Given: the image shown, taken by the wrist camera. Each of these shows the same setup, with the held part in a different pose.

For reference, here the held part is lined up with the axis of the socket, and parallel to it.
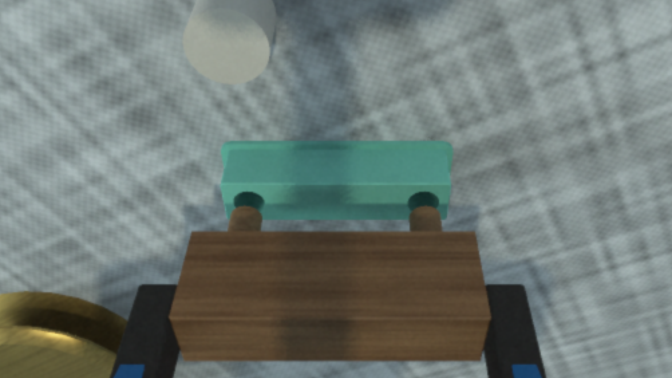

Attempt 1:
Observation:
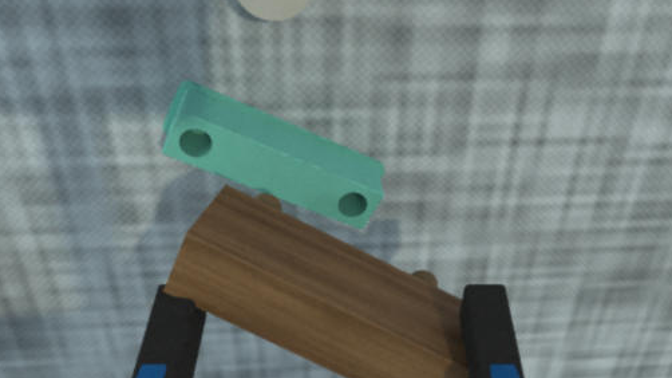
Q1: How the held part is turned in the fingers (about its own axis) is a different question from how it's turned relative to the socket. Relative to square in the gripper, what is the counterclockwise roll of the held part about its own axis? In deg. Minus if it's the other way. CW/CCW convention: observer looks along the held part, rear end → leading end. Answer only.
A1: -25.3
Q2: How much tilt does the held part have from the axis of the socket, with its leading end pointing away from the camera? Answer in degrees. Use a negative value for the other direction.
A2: 8.9
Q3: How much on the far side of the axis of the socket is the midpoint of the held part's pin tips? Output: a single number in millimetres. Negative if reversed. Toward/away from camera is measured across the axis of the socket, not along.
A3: 14.8
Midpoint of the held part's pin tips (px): (345, 244)

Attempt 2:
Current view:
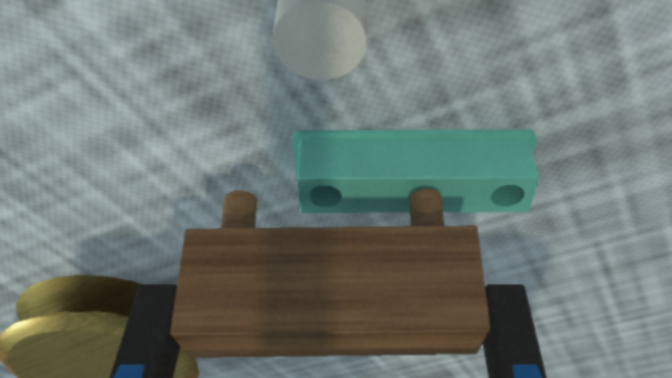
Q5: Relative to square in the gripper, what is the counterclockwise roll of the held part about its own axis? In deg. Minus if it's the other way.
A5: -0.1
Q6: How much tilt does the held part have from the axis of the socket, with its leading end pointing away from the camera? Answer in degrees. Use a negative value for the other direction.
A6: -10.1
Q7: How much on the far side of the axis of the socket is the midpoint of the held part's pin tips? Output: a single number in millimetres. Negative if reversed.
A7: -1.9
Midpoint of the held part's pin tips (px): (333, 196)

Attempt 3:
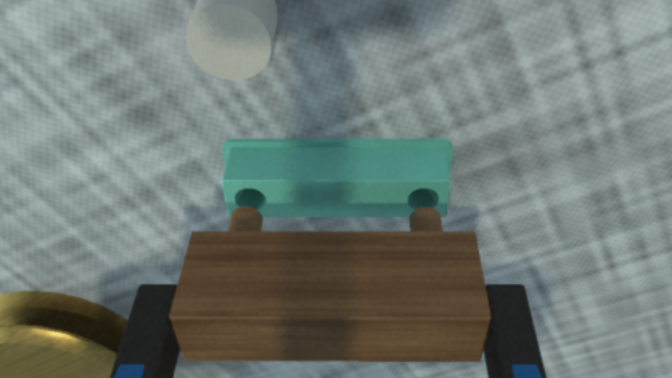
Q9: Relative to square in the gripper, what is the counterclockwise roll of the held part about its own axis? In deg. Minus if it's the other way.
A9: 0.0
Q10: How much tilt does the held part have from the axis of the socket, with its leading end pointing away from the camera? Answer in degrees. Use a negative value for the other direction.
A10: -0.4
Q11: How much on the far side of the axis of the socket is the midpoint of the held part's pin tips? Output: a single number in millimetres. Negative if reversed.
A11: 0.1
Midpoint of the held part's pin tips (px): (336, 216)

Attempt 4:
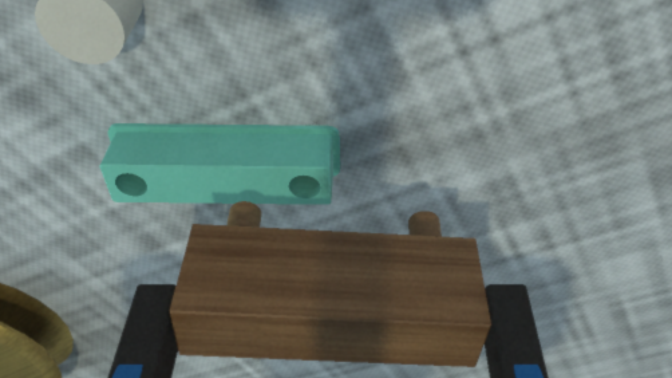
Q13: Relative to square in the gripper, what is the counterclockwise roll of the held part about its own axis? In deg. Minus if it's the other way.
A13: -4.3
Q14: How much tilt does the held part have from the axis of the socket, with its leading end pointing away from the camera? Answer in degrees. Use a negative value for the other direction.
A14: 0.7
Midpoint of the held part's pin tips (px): (335, 215)

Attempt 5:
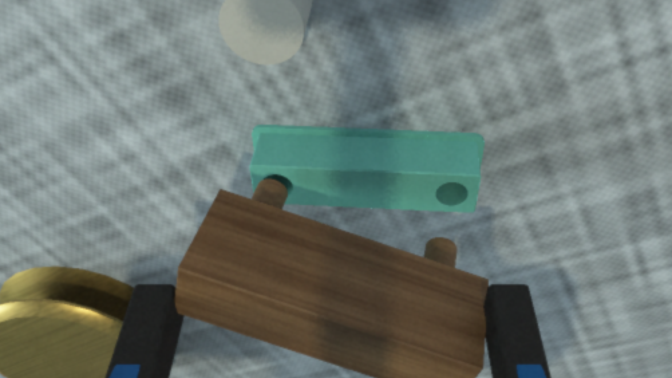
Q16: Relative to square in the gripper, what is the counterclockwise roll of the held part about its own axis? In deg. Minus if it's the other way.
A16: -15.2
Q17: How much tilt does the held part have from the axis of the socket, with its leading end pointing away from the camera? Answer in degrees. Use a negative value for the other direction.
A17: 0.0
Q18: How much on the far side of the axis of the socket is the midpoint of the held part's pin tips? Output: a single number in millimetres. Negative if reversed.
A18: 3.4
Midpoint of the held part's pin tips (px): (357, 218)
